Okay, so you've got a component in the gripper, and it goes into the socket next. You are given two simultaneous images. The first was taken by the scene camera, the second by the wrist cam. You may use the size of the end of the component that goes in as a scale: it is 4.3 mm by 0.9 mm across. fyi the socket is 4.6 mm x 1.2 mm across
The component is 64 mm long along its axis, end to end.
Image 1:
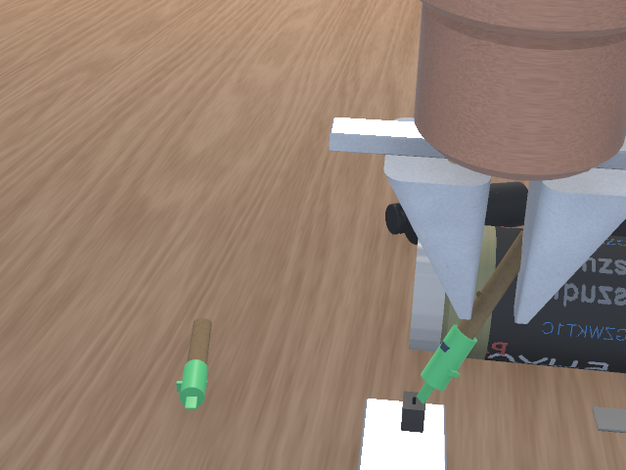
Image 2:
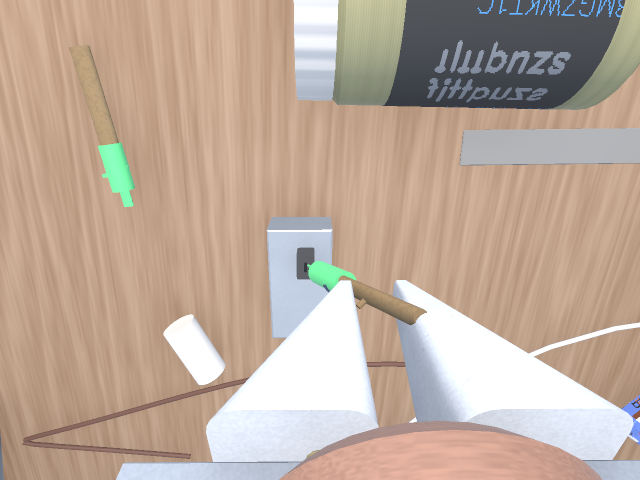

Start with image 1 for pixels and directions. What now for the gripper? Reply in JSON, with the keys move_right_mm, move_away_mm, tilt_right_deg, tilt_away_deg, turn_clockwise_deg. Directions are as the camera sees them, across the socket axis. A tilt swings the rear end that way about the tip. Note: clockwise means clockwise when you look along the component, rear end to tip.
{"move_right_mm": -1.9, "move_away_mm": 0.1, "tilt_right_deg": -27, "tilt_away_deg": -11, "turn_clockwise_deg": 34}
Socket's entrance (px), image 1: (414, 400)
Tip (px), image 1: (420, 400)
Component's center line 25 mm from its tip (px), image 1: (461, 338)
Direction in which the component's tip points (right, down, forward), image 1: [-0.51, 0.83, 0.24]
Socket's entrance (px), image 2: (305, 267)
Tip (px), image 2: (310, 268)
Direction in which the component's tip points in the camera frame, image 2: [-0.47, -0.14, 0.87]
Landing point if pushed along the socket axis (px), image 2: (310, 267)
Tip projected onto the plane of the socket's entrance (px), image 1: (420, 401)
